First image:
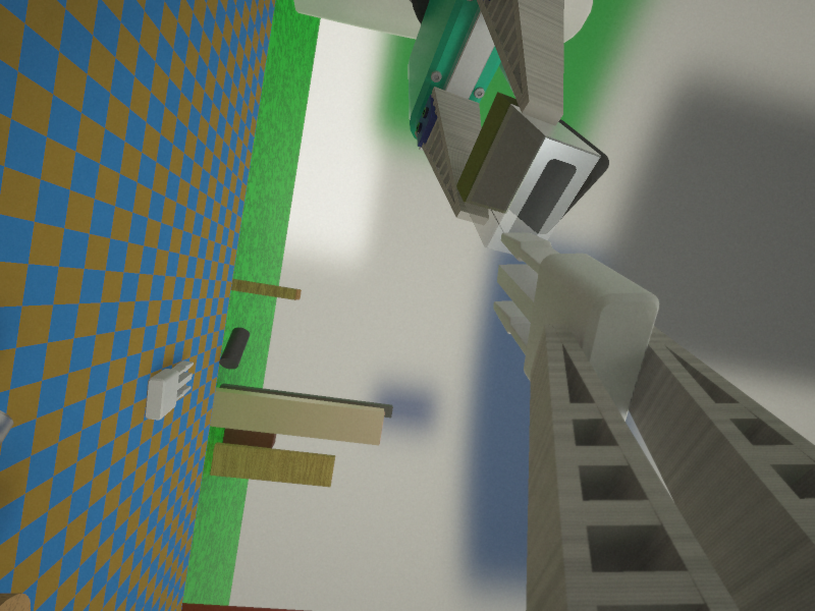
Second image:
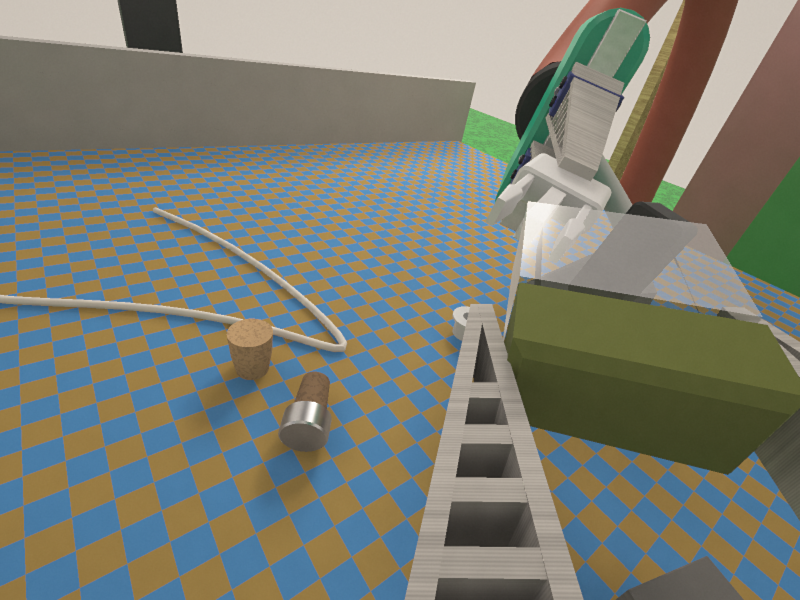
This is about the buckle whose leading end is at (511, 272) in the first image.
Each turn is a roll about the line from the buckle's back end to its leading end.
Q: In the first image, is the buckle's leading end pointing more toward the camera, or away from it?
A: away
